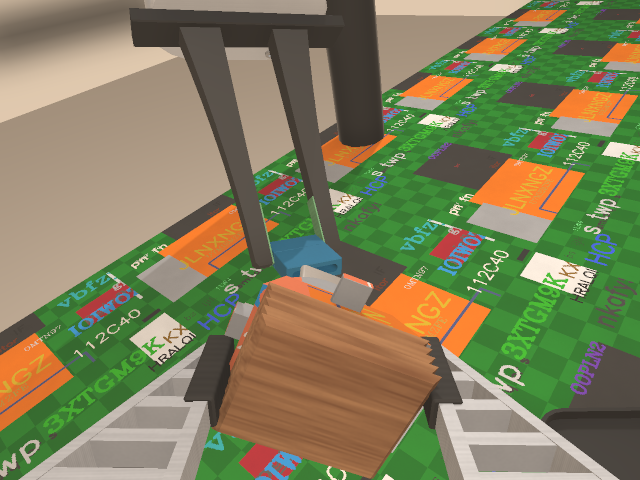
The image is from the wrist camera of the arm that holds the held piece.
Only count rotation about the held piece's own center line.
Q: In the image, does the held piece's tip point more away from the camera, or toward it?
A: away

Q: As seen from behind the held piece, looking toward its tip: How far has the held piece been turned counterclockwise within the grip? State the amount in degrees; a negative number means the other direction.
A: -22.7

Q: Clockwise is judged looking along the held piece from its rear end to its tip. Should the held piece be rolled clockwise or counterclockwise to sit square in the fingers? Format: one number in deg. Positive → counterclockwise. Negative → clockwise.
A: 22.7

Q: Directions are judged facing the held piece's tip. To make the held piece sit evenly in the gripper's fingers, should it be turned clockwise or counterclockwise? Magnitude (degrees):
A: clockwise, 22.7°

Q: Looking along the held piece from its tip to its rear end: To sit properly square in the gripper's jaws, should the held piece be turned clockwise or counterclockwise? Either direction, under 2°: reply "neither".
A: clockwise
